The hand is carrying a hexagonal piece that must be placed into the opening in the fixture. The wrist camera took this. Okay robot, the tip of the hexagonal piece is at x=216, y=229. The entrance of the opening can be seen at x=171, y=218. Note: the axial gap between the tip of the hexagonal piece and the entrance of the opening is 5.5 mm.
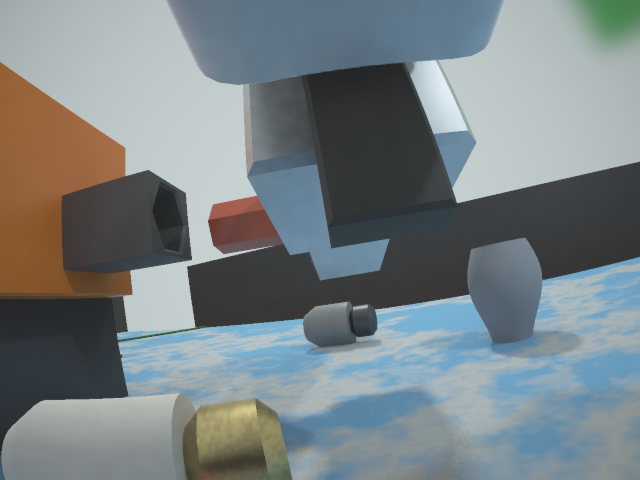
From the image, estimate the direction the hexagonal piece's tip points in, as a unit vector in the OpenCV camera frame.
[-0.99, 0.17, 0.04]
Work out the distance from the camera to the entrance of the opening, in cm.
11.6 cm
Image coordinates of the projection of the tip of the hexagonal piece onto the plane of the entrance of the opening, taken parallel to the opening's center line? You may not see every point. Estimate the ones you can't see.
x=203, y=232
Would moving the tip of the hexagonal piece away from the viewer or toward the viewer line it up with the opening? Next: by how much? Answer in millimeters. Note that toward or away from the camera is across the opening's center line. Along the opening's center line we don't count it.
Toward, 28 mm
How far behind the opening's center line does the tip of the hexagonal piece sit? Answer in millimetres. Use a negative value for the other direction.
28
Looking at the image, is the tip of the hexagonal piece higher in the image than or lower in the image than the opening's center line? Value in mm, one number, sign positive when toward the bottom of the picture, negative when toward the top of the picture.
7
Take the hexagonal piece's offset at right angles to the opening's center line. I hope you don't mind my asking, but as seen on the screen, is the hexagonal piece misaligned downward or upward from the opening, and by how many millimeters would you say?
Downward, 7 mm
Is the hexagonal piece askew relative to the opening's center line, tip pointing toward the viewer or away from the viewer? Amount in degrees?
Away, 1°
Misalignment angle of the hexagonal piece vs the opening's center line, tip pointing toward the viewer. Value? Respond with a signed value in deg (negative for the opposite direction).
-1
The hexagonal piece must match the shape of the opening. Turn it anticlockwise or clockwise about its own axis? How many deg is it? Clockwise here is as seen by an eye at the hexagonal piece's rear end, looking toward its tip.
Anticlockwise, 12°
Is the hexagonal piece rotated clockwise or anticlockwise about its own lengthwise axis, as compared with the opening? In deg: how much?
Clockwise, 12°
